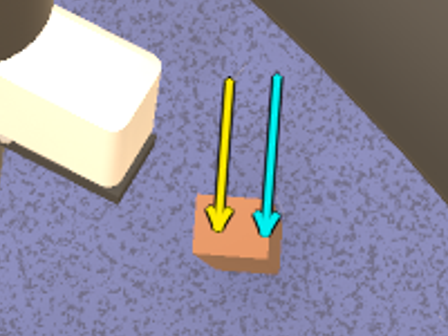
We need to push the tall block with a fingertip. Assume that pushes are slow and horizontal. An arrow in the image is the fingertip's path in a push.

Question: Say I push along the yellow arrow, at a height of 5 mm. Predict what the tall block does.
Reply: It slides, and turns counterclockwise by about 20° (seen from above).
